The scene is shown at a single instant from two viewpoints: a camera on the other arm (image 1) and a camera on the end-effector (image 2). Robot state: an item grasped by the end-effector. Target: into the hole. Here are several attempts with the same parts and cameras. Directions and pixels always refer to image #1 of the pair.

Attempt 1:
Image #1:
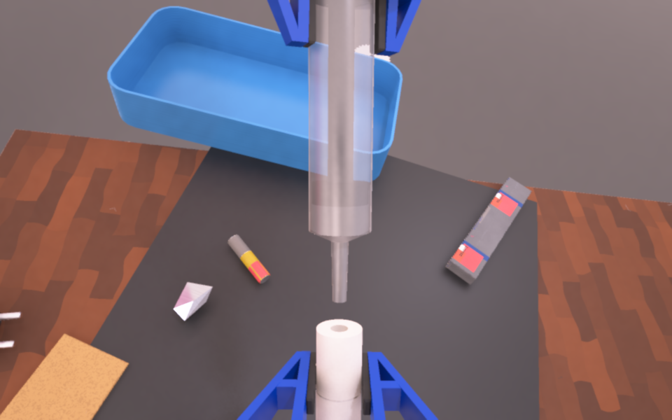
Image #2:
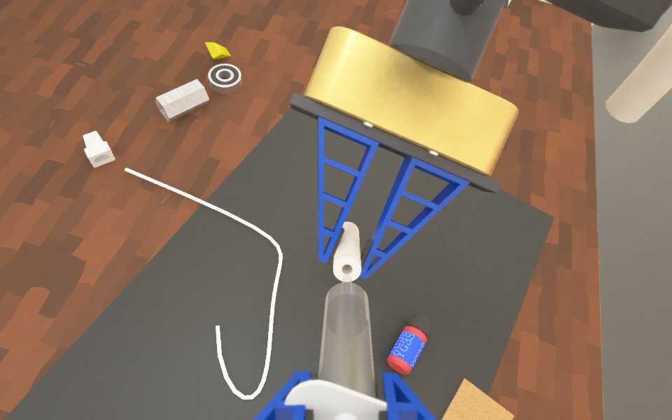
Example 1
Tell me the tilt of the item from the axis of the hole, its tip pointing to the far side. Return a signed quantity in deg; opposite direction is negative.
-0.2

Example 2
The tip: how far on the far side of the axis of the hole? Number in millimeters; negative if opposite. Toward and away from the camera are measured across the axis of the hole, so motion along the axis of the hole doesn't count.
0

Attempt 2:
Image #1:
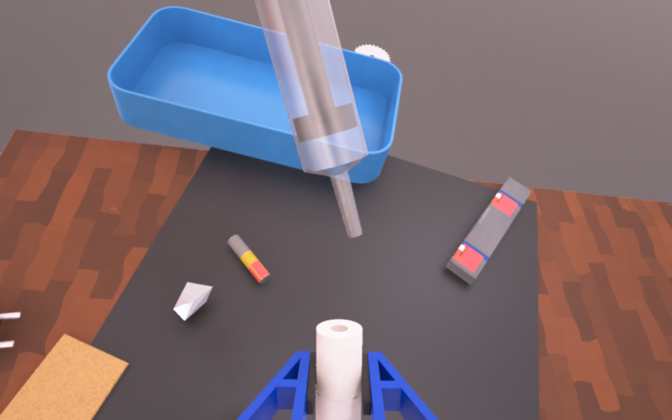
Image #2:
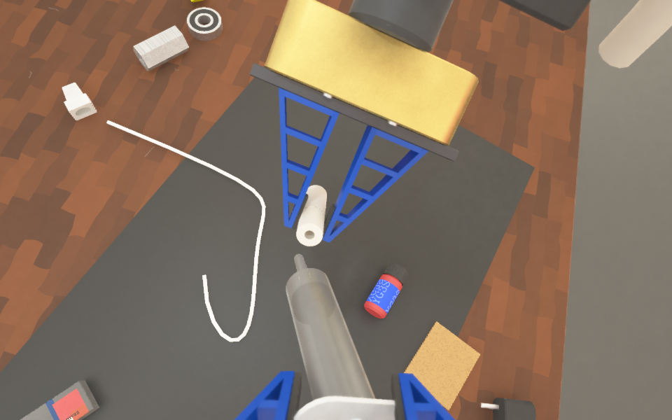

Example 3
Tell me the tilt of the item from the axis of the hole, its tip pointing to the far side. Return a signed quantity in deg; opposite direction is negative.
5.2

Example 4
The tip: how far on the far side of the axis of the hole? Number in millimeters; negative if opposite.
-4

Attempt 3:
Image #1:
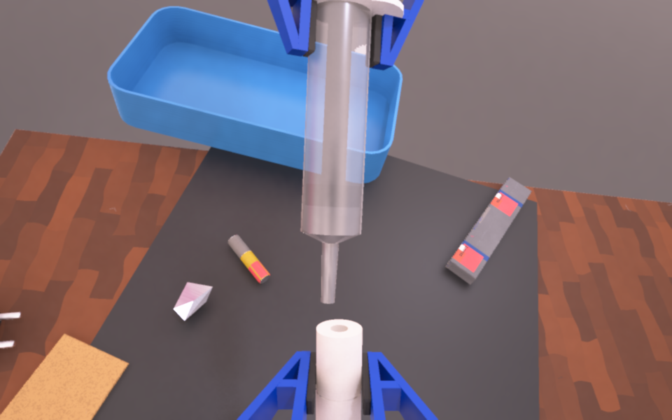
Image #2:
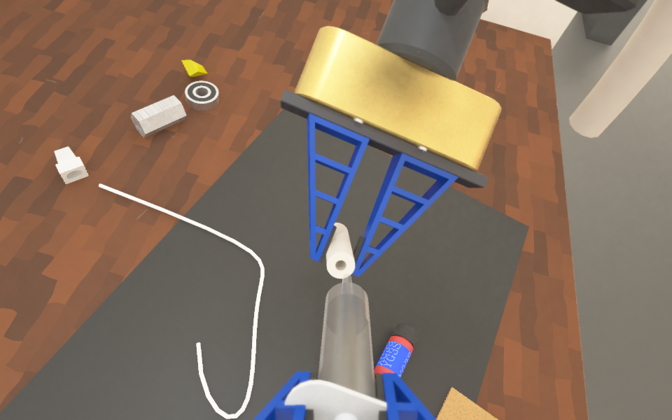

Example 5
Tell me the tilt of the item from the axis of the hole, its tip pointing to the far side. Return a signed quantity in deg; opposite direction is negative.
-5.0

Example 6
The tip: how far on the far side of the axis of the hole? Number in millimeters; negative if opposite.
2

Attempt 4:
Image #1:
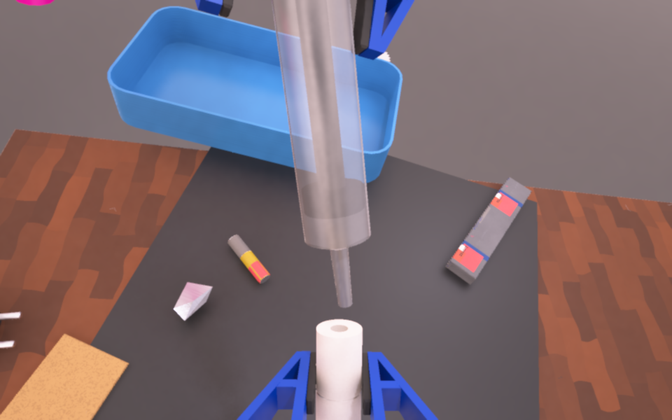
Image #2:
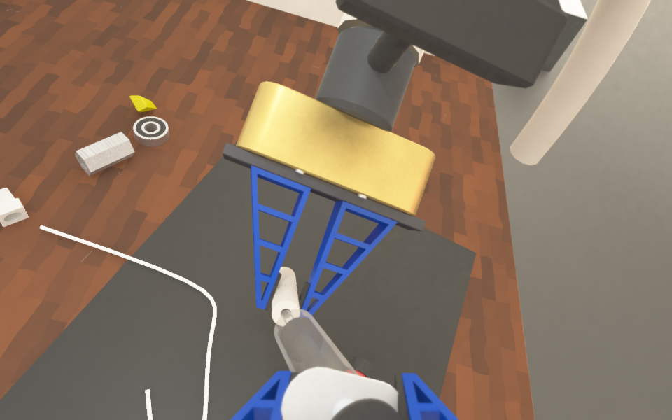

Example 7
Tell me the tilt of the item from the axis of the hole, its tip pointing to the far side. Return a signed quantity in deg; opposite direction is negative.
10.4

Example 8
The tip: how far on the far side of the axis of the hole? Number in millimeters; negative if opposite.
-4
